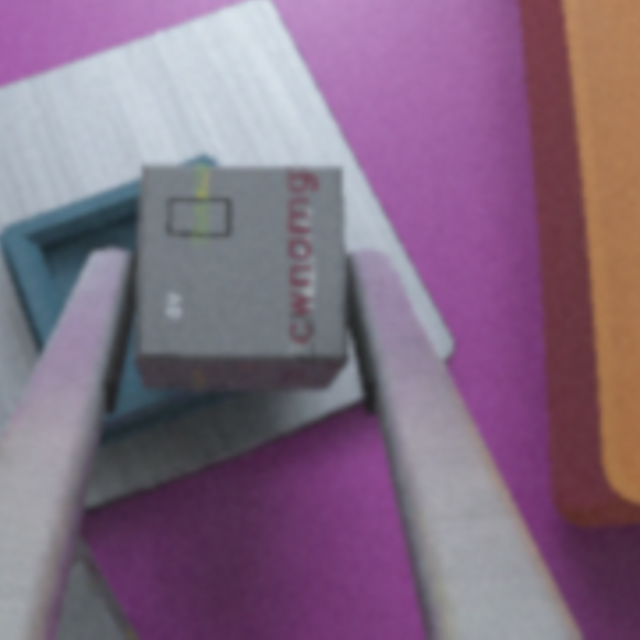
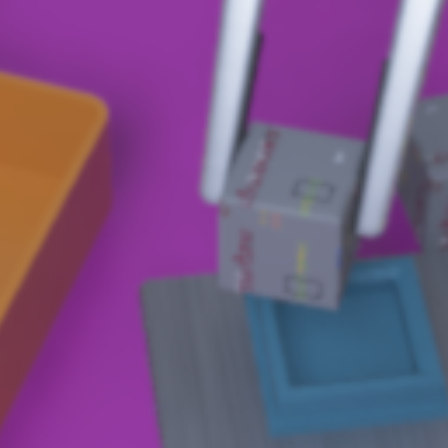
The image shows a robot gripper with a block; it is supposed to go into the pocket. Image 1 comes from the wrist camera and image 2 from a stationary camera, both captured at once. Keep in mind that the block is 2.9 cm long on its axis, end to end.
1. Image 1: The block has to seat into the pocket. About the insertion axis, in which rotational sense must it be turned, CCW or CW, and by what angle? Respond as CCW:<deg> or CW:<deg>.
CCW:23
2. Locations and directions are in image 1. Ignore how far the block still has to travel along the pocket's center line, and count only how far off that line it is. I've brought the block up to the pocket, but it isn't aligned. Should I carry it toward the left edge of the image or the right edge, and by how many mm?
The left edge, 13.9 mm
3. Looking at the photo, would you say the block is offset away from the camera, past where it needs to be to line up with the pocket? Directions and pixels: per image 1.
No
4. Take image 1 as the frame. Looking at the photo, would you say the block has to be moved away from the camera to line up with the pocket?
Yes
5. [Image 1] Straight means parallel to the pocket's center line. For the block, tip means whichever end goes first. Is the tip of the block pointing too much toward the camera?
No
